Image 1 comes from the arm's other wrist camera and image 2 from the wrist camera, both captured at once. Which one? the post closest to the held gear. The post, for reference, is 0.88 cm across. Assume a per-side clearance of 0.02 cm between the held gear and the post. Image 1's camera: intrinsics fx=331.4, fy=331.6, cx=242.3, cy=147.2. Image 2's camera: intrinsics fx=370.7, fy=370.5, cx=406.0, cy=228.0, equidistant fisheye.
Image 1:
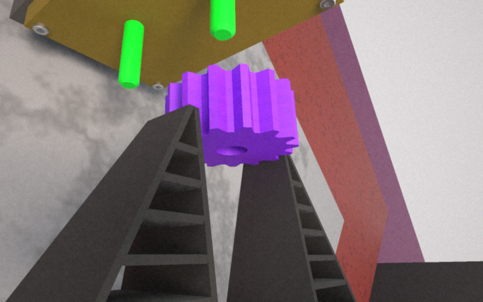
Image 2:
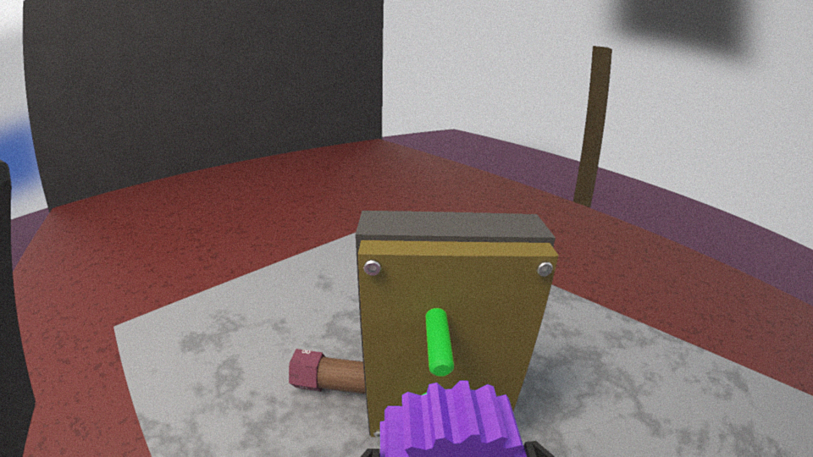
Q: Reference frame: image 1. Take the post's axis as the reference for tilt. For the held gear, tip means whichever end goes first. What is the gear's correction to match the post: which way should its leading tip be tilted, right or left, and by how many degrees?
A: Right, 2 degrees
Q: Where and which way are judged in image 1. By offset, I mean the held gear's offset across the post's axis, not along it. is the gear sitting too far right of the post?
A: yes
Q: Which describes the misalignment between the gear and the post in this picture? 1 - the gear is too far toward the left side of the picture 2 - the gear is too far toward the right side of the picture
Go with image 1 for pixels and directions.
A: 2
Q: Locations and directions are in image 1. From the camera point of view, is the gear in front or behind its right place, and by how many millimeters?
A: In front, 2.4 mm
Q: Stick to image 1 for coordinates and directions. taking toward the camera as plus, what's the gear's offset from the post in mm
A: +2.4 mm
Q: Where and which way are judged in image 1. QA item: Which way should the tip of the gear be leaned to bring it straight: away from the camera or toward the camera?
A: The tip should be leaned 2° away from the camera.
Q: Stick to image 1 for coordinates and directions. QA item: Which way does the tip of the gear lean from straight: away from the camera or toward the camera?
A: The tip leans 2° toward the camera.
